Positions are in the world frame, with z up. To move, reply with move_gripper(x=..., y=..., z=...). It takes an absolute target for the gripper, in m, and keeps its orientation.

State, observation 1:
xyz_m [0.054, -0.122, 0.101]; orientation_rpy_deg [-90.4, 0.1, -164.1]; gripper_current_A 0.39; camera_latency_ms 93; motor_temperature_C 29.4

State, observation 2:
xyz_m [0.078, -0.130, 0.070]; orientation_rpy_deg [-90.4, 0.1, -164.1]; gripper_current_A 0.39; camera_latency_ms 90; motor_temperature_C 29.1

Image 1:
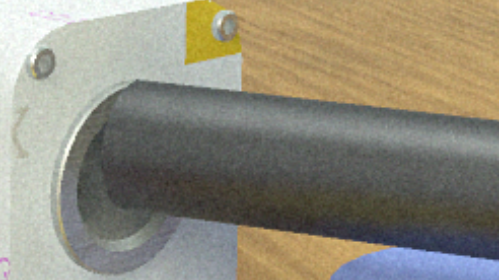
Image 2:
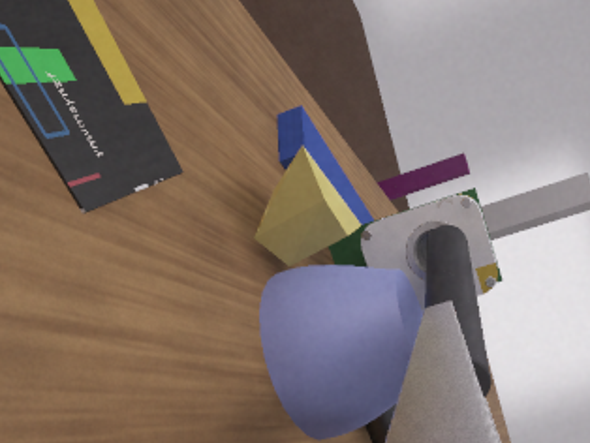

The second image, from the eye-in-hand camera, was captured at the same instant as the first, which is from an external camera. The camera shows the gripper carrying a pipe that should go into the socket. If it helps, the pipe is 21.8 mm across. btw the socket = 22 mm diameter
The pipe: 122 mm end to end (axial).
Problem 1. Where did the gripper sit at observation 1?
[0.054, -0.122, 0.101]
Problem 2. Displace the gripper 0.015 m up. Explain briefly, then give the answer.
Now at [0.078, -0.130, 0.070]
Move by [0.000, 0.000, 0.015]
x: 0.078 + 0.000 = 0.078
y: -0.130 + 0.000 = -0.130
z: 0.070 + 0.015 = 0.085
Final answer: move_gripper(x=0.078, y=-0.130, z=0.085)
